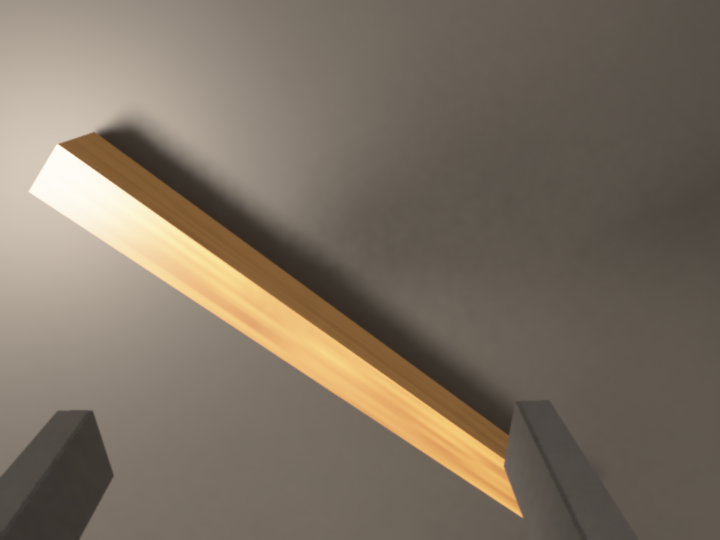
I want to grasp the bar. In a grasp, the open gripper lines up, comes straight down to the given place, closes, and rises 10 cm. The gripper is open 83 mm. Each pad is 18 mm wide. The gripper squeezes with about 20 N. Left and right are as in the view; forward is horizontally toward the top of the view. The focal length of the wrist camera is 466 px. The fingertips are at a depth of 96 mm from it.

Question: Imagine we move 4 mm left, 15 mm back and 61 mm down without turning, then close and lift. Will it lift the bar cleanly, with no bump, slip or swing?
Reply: Yes.

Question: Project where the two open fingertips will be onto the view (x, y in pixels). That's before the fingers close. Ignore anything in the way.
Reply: (189, 338) and (434, 333)

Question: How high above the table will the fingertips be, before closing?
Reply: 7 mm
